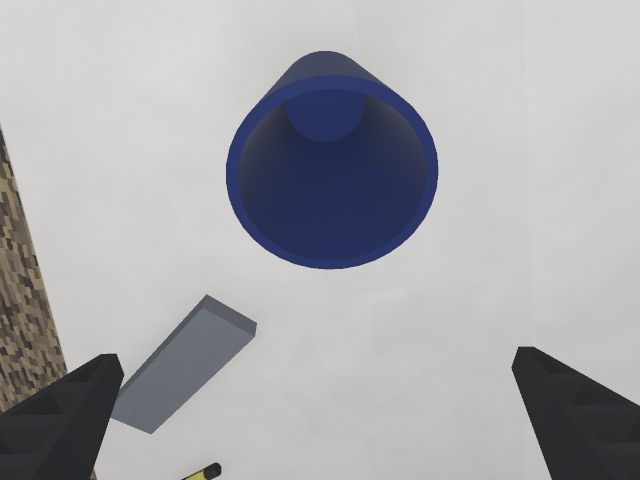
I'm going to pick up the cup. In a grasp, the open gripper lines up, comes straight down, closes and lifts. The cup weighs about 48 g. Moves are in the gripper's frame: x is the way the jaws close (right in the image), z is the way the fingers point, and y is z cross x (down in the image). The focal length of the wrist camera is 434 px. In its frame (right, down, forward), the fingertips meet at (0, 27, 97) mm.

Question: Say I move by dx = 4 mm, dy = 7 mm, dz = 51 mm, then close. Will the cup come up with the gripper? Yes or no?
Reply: No

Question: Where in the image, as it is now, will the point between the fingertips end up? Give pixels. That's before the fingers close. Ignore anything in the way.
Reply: (327, 255)

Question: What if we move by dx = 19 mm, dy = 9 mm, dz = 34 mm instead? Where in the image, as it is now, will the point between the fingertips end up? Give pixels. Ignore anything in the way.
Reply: (380, 292)

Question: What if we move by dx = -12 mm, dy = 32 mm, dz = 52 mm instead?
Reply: (285, 309)
